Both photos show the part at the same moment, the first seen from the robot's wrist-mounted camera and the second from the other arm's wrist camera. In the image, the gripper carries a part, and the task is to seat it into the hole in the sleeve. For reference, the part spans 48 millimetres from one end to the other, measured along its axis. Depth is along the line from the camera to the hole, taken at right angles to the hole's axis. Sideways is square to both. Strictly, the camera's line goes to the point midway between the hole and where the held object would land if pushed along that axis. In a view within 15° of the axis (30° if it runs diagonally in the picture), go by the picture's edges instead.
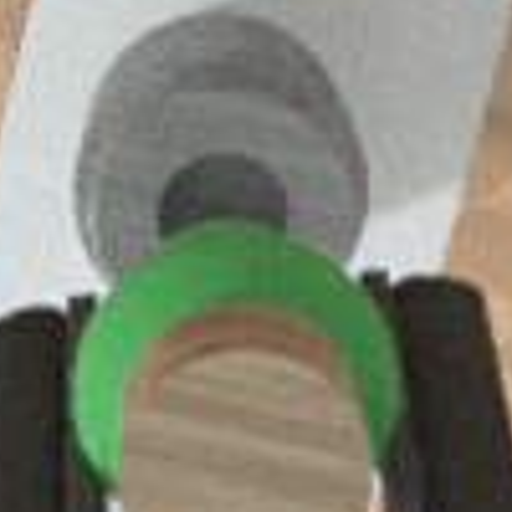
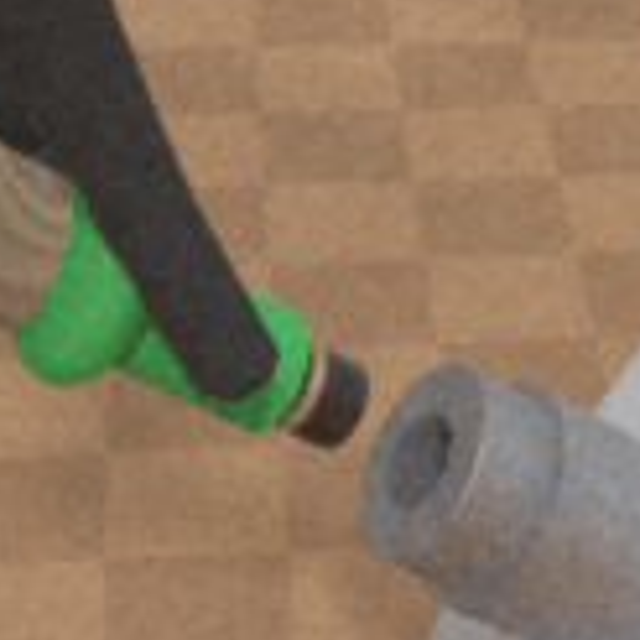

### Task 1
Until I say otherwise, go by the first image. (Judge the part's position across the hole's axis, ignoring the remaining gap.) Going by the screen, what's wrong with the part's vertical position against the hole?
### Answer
It's low

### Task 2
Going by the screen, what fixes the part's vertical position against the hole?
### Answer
Bring it higher

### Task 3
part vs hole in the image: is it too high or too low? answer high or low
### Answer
low
